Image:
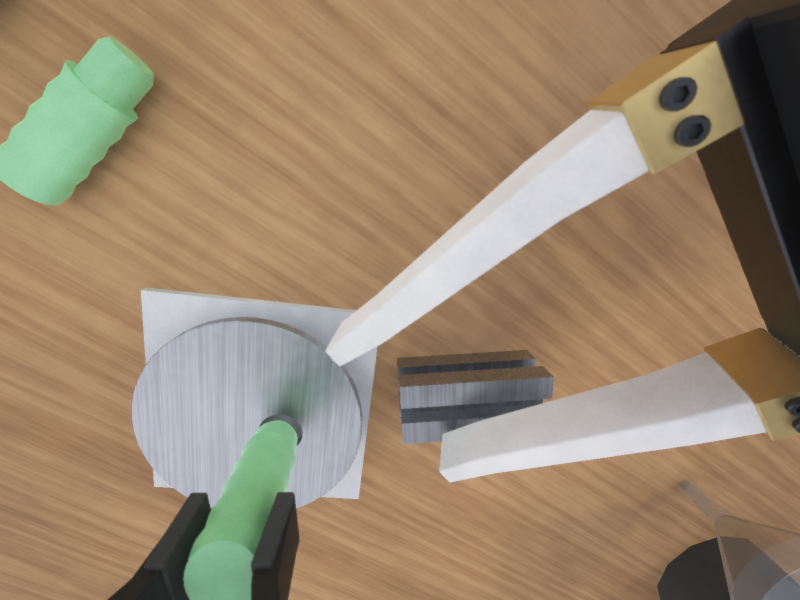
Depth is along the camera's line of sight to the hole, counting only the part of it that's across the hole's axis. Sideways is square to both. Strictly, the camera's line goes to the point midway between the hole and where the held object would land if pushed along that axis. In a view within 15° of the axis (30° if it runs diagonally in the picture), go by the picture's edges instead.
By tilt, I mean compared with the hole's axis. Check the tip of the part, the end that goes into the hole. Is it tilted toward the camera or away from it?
Away from it
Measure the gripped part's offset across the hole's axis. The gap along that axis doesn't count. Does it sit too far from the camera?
No.
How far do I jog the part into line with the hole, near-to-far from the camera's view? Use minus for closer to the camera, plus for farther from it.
+3 mm
